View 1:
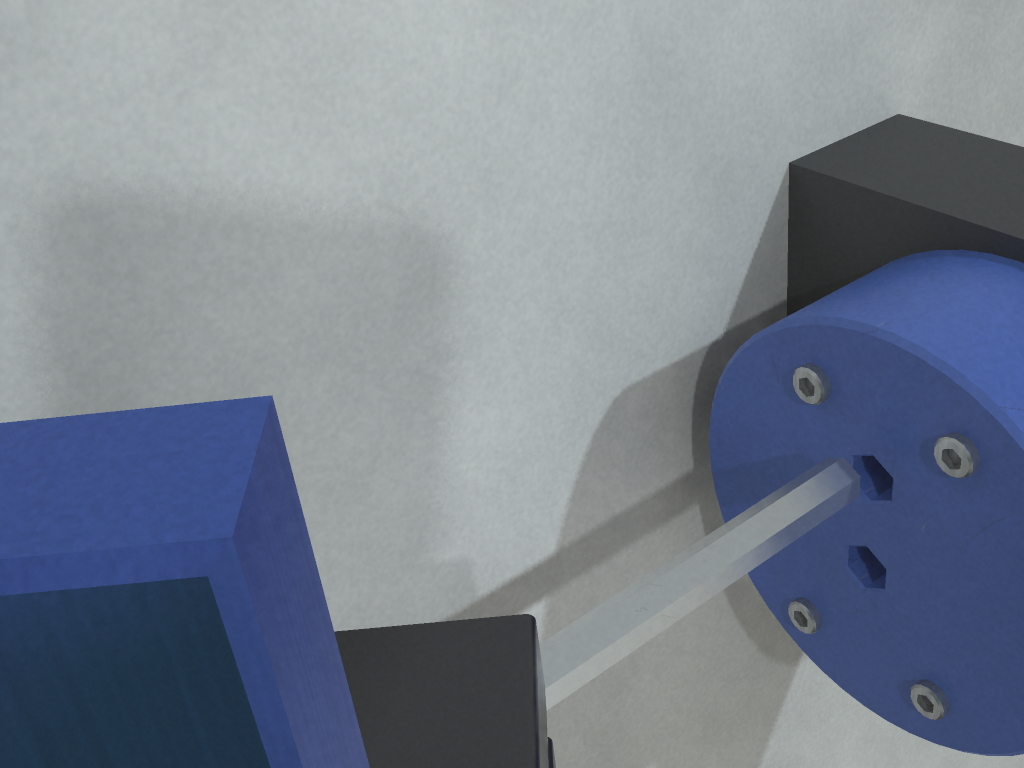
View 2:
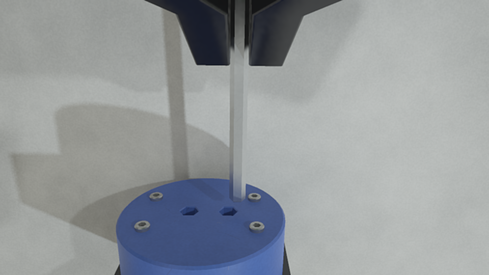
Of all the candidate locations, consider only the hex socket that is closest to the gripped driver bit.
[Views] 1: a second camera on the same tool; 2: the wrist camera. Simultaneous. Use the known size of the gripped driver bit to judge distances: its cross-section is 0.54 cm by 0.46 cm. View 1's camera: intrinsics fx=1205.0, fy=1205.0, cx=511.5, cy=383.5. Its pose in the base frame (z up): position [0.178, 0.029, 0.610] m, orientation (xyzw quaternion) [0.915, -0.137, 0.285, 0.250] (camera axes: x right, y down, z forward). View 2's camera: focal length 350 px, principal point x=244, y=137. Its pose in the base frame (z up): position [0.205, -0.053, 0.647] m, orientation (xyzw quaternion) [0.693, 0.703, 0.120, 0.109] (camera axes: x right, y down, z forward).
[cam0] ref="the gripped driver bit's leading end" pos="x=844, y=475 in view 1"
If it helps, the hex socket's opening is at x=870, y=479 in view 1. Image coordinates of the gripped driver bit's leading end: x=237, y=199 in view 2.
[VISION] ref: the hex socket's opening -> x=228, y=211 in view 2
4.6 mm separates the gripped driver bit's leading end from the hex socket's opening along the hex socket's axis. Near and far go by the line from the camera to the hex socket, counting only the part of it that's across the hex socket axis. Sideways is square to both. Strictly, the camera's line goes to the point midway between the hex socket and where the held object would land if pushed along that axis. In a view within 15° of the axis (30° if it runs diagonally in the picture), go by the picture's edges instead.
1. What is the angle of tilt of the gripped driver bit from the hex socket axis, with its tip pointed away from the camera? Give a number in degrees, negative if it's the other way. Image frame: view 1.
1.0
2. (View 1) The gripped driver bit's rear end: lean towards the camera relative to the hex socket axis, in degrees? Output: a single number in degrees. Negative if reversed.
1.0
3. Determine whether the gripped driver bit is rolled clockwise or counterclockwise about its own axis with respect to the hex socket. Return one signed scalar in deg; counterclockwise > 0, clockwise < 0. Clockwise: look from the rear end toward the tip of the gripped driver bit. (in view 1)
0.0
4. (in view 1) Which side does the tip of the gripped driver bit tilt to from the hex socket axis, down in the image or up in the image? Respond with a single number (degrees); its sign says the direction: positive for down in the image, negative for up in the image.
-1.0
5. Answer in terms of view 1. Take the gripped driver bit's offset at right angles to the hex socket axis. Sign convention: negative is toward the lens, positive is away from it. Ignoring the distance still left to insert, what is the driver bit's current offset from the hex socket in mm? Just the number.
-2.4
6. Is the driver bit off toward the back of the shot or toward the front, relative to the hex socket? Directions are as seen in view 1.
Toward the front
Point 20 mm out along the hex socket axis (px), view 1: x=742, y=562
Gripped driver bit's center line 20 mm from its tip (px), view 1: x=713, y=563
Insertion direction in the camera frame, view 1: [0.80, -0.39, 0.45]
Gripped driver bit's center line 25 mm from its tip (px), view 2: x=238, y=128
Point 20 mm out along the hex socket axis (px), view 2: x=228, y=155
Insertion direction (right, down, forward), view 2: [-0.02, 0.95, 0.32]
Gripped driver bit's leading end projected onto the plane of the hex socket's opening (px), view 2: x=237, y=211
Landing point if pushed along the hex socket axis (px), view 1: x=872, y=457
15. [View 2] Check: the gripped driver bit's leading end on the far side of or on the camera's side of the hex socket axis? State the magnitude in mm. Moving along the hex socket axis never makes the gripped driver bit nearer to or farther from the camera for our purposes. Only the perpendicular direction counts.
0.1 mm to the camera's side
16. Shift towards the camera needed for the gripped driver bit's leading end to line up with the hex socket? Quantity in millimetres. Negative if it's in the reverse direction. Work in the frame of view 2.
-0.1
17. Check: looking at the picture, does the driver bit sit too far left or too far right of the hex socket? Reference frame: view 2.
Too far right
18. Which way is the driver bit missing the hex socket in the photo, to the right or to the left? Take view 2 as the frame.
It's missing it to the right.
